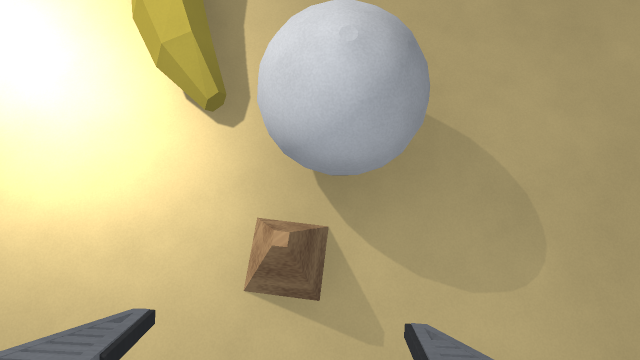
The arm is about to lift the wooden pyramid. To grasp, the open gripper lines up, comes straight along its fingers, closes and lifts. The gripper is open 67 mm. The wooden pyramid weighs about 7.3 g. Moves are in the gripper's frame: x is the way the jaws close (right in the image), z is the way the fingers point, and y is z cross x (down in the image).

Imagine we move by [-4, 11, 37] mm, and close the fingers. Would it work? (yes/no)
no
